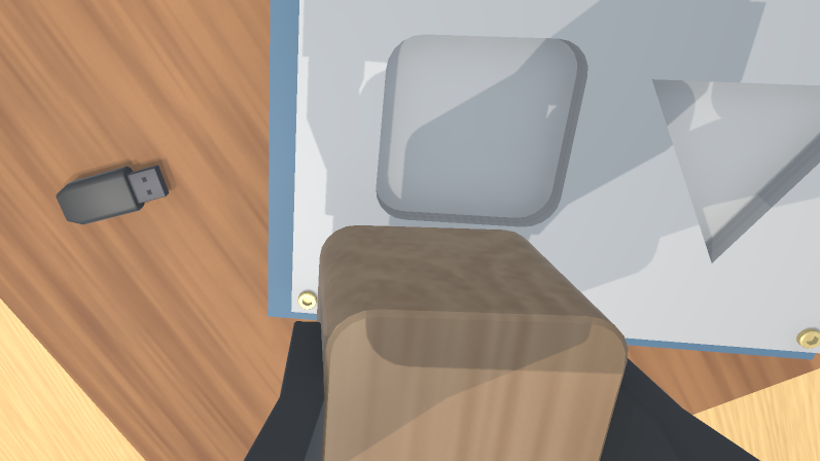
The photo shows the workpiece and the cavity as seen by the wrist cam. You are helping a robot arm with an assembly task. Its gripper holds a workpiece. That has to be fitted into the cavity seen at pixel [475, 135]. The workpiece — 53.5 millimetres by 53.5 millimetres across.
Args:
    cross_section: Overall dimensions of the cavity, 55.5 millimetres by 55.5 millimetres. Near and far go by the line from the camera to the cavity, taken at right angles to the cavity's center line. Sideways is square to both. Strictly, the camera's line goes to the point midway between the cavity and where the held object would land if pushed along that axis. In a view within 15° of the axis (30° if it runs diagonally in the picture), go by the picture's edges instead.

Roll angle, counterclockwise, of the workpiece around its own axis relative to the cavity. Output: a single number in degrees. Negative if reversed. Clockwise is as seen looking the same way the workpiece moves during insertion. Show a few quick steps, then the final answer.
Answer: Across its leading end, its midline runs from (320, 318) to (516, 324)
Matched to the cavity, that would run from (320, 318) to (516, 324)
So it's rolled about 0°
Answer: 0

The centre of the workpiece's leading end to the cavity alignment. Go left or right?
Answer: right

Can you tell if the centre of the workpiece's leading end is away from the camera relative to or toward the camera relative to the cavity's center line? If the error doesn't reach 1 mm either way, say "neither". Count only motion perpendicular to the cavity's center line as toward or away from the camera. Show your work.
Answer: Leading end at (418, 321), cavity at (475, 135)
Gap along the axis ≈ 37.2 mm
Pushed straight in, it lands at (406, 261)
Its miss has a component of 90.6 px away from the camera
Scale that way ≈ 3.02 px/mm
Offset = 90.6 / 3.02 = 30.0 mm
Answer: away
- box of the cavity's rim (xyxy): [373, 33, 595, 229]
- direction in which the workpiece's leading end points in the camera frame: [0.02, -0.34, 0.94]
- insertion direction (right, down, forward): [0.11, -0.37, 0.92]
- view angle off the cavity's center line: 17°
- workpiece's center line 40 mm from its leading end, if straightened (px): (438, 430)
